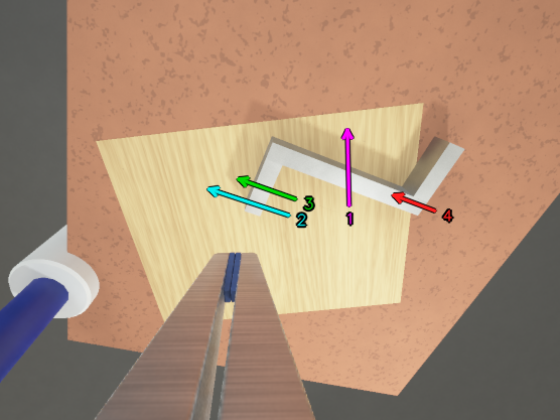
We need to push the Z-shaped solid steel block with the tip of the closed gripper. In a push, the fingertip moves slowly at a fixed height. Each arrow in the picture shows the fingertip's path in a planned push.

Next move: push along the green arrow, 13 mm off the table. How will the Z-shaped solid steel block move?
It slides, and turns clockwise by about 10° (seen from above).
